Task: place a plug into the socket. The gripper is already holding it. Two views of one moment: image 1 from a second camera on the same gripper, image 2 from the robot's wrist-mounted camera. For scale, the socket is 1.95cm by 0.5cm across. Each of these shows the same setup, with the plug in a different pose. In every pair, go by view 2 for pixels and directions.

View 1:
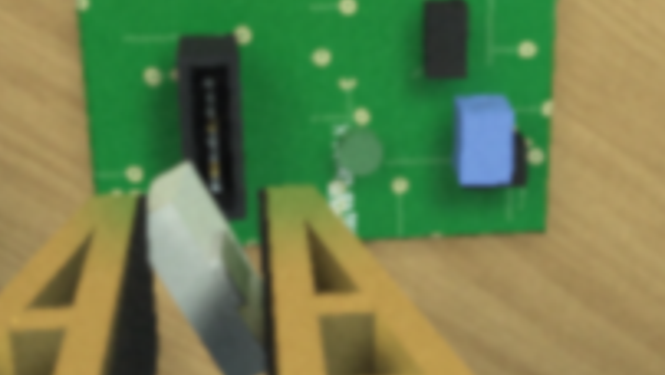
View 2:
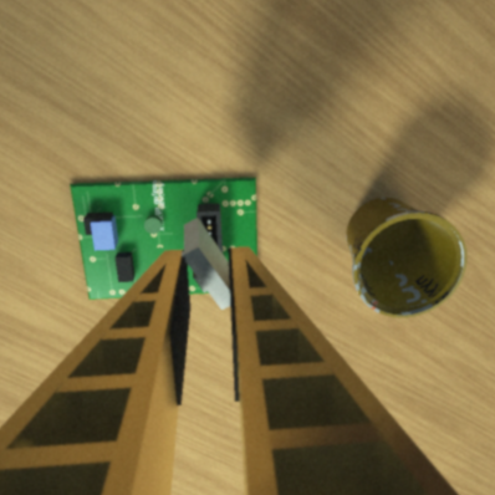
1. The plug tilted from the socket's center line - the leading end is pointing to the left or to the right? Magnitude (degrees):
Left, 3°
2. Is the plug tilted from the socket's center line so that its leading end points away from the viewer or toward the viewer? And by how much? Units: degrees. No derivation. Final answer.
Toward, 7°
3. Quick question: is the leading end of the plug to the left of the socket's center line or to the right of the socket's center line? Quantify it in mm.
Left, 0.7 mm
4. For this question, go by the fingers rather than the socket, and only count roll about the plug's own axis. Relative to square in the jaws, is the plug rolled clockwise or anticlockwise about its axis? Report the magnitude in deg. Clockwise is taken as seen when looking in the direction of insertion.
Anticlockwise, 28°
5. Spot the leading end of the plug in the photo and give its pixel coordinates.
(207, 245)
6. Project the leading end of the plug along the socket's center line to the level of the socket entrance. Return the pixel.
(208, 226)
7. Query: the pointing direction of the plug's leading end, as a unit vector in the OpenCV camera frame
[-0.14, -0.49, 0.86]
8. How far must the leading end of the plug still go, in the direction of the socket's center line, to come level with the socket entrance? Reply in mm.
15.9 mm

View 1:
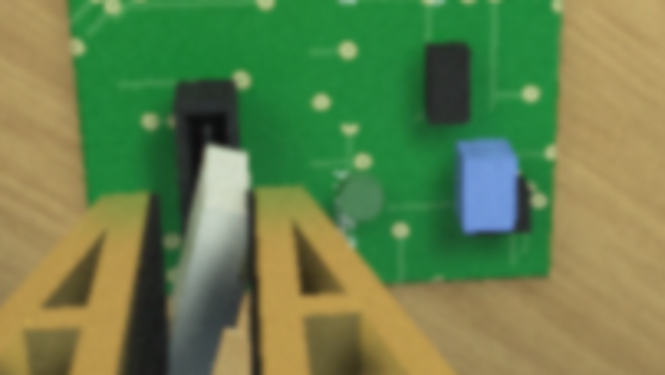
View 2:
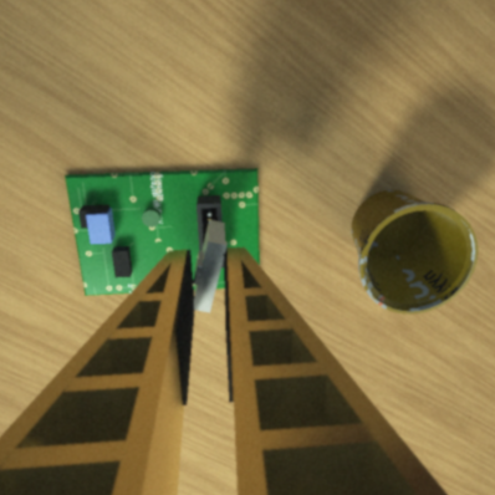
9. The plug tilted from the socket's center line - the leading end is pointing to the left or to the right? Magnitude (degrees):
0°
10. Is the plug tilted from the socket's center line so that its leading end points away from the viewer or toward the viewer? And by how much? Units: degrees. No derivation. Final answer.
0°
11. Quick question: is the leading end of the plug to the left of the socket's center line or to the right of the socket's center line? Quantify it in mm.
0.0 mm
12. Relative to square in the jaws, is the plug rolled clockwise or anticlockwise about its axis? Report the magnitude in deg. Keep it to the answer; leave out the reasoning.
Clockwise, 16°
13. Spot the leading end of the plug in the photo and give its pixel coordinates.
(210, 250)
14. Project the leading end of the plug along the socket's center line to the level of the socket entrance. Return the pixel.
(210, 237)
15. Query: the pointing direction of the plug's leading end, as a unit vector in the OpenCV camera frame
[-0.09, -0.39, 0.92]
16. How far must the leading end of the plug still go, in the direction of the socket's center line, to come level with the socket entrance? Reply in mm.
10.5 mm

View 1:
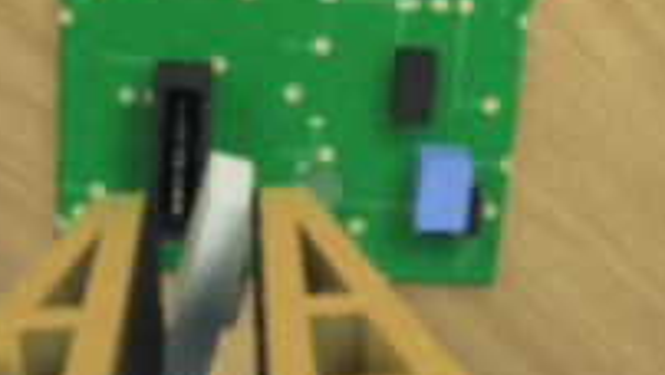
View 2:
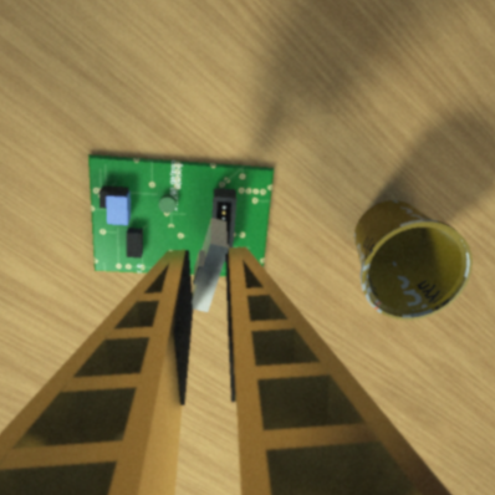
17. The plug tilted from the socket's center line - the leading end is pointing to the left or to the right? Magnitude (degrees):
0°
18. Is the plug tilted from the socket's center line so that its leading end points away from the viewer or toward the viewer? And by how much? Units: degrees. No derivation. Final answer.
0°
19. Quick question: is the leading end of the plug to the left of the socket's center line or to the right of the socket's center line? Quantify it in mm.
Left, 4.0 mm
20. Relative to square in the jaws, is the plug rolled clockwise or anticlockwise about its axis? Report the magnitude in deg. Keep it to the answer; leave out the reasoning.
Clockwise, 19°
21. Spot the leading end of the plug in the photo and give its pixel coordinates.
(210, 247)
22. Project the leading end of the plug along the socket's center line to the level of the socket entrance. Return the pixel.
(211, 222)
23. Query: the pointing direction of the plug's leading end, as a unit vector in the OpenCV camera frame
[-0.08, -0.44, 0.89]
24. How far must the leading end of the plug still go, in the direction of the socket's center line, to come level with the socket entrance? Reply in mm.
18.6 mm

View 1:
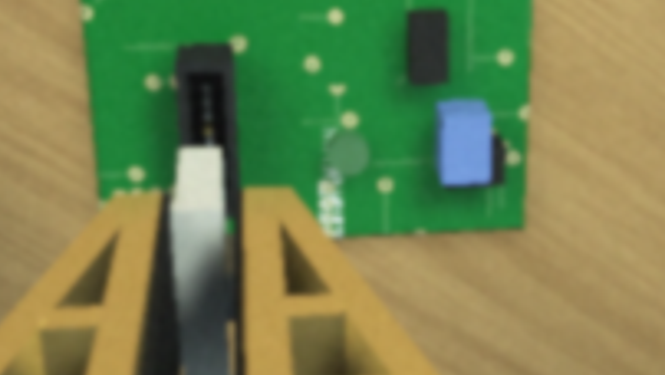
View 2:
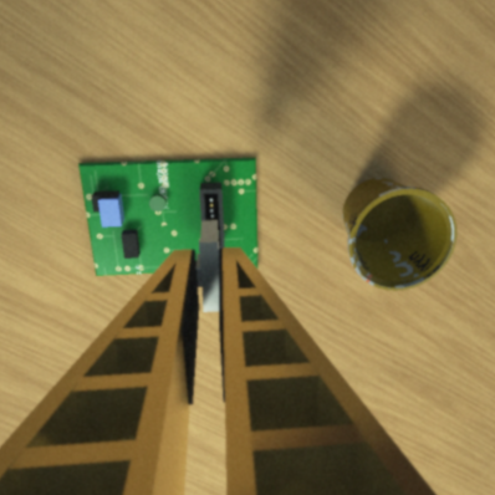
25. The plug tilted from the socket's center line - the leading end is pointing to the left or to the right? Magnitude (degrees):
0°
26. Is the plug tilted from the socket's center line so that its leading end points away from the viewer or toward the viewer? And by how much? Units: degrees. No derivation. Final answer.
0°
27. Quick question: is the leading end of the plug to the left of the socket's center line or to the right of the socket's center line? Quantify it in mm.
0.0 mm
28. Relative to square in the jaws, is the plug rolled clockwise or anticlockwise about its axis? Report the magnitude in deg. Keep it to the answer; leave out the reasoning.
0°
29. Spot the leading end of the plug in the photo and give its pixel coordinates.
(211, 250)
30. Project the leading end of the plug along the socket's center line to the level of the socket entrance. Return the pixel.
(212, 220)
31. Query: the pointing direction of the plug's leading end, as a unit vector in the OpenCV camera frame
[-0.09, -0.39, 0.92]
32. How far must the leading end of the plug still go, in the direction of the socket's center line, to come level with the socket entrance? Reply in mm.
26.0 mm
